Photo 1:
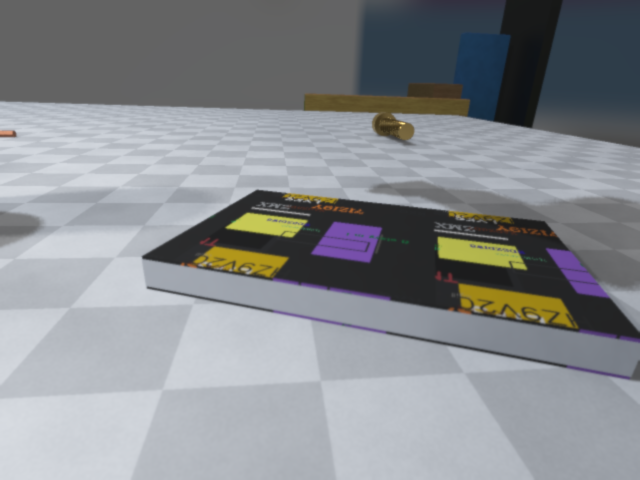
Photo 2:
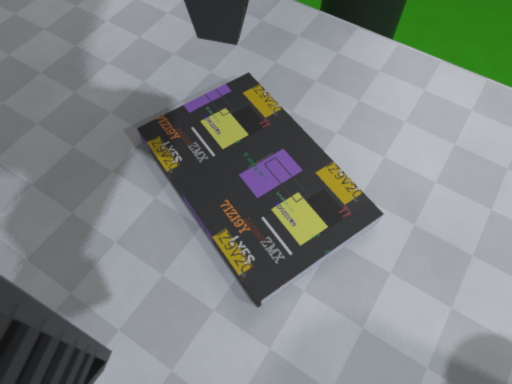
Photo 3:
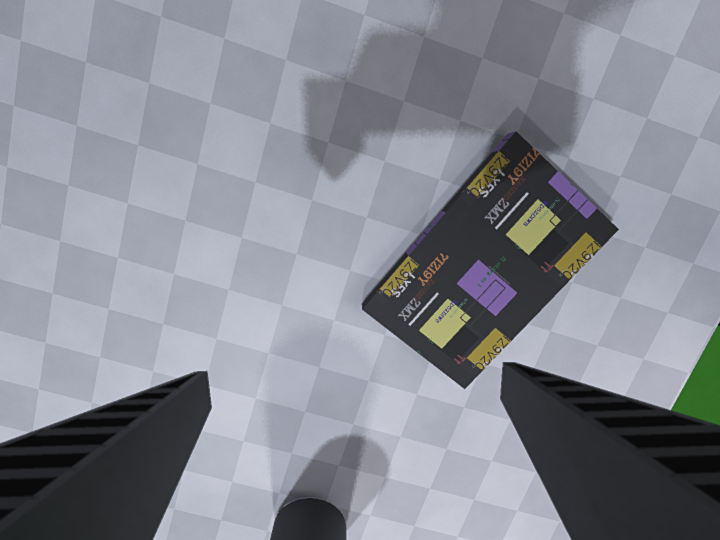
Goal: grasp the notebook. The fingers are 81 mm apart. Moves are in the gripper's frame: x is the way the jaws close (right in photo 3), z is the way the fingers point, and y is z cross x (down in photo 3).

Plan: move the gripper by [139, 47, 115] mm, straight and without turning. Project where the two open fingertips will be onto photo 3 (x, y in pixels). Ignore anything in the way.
[518, 350] and [650, 346]

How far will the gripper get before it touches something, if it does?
All the way

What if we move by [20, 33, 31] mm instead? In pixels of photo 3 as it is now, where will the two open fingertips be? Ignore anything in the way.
[303, 423] and [517, 416]

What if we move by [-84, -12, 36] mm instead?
[5, 312] and [233, 306]
